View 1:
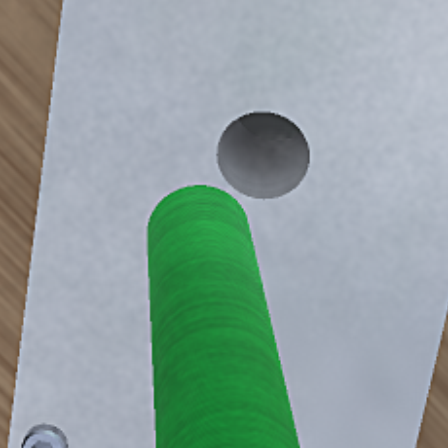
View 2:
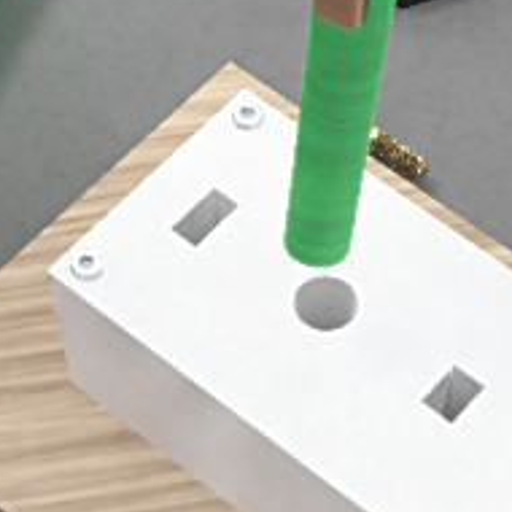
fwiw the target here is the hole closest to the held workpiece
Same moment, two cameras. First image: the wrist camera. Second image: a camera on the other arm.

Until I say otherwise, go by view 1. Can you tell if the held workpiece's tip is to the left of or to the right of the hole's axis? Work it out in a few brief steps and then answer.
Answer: Tip at (197, 228), hole at (263, 155)
Gap along the axis ≈ 25.3 mm
Pushed straight in, it lands at (219, 155)
Its miss has a component of 42.7 px to the left
Scale that way ≈ 7.31 px/mm
Offset = 42.7 / 7.31 = 5.8 mm
Final answer: Left
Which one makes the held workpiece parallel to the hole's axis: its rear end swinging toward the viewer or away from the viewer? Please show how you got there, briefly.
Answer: Tip at (197, 228)
30 mm back along its center line: (212, 340)
If it were straight, that would be at (162, 346)
The difference has a component of 16.2 px toward the viewer
At about 8.91 px/mm, that's 16.2 / 8.91 = 1.8 mm
Its rear end leans asin(1.8 / 30) = 3° that way, so its tip points away from the viewer
Final answer: Away
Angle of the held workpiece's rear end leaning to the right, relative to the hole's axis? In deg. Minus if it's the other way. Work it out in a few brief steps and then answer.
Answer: Tip at (197, 228)
30 mm back along its center line: (212, 340)
If it were straight, that would be at (162, 346)
The difference has a component of 47.5 px to the right
At about 10.03 px/mm, that's 47.5 / 10.03 = 4.7 mm
Its rear end leans asin(4.7 / 30) = 9° that way, so its tip points to the left
Final answer: +9
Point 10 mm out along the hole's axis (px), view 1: (257, 182)
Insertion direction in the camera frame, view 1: [0.01, -0.33, 0.94]
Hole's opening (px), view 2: (325, 303)
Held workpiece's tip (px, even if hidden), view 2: (316, 248)
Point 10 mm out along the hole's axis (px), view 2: (328, 273)
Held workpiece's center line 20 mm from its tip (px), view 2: (329, 163)
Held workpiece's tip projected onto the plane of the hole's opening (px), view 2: (310, 326)
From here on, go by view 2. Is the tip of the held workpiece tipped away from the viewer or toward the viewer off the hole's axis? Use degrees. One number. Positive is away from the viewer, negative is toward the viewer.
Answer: -9
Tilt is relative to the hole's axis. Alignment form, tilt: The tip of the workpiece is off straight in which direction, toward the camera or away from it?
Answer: The tip is off straight by 9° toward the camera.
